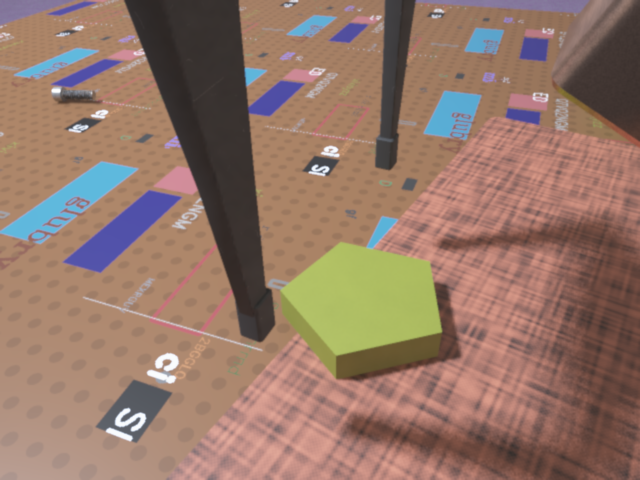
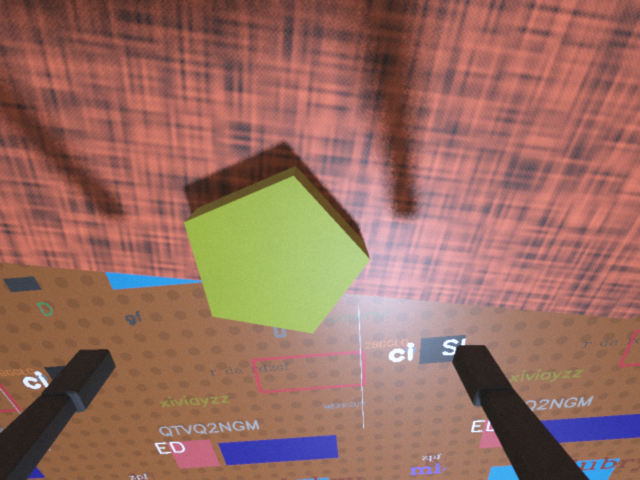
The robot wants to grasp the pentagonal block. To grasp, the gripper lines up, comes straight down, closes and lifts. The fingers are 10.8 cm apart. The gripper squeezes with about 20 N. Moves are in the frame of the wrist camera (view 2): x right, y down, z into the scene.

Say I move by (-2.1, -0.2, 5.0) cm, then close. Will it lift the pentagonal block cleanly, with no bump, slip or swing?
No.

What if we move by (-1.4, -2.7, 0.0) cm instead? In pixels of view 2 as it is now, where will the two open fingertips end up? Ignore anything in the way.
(70, 272) and (410, 270)

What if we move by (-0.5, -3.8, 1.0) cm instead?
(116, 238) and (425, 236)
